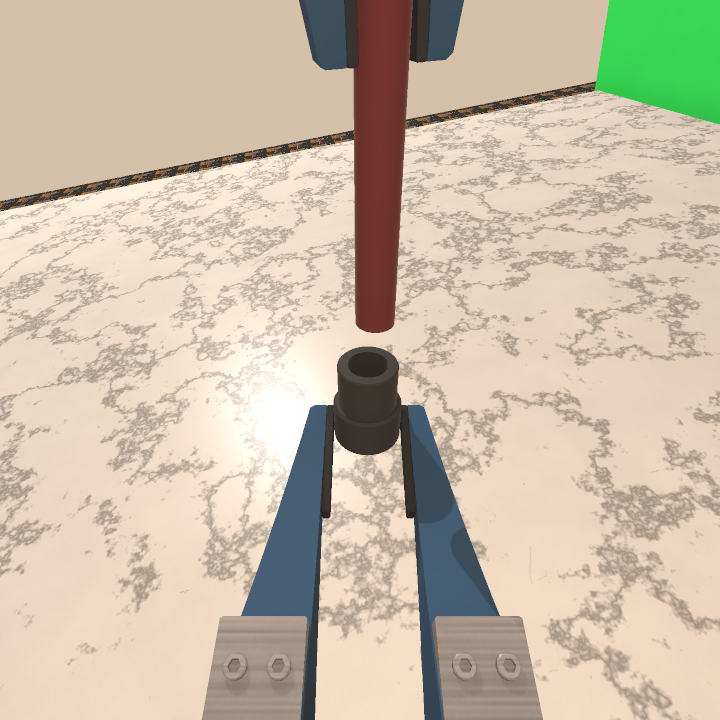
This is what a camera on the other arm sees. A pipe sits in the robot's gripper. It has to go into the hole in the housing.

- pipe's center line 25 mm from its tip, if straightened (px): (377, 228)
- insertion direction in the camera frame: [0.00, 0.78, 0.63]

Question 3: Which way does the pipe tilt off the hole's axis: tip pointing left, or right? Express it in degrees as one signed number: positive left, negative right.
0

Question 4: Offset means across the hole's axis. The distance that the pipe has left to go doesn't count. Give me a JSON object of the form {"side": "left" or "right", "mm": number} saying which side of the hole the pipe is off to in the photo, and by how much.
{"side": "right", "mm": 1.6}
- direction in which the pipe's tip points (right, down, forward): [0.00, 0.78, 0.63]

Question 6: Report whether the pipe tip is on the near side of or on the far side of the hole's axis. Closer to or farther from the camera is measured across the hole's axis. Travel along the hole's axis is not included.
far side
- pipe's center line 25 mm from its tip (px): (377, 228)
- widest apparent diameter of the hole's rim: 40 px
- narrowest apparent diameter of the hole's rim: 26 px
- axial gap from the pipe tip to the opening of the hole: 12.8 mm
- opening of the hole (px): (367, 364)
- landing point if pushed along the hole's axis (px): (373, 360)
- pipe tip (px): (374, 321)
